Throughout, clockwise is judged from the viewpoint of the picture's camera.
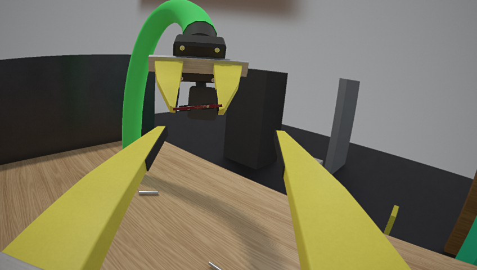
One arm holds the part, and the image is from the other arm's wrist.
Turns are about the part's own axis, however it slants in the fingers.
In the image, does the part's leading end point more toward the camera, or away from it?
toward

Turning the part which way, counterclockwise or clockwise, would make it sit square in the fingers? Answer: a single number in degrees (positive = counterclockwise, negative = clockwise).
-7

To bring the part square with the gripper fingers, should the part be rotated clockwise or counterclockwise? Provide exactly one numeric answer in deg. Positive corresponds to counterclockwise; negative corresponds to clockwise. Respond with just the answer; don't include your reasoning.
-7
